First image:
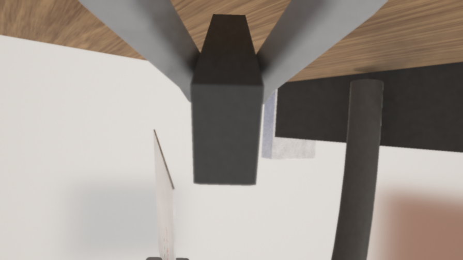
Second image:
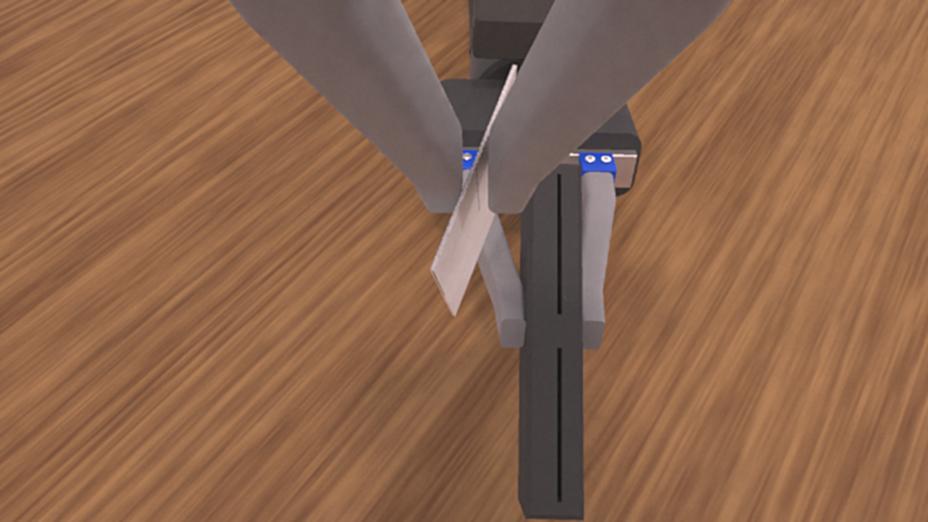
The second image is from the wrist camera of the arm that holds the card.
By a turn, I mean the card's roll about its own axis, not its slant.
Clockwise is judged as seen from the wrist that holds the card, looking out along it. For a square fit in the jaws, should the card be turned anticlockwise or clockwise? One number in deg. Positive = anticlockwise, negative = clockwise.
+20
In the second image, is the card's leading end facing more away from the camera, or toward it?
Away
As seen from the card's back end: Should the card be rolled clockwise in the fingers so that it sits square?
No
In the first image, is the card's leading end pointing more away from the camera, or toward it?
Toward
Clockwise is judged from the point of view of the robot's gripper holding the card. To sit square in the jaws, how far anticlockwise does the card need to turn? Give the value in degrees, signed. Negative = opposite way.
+20
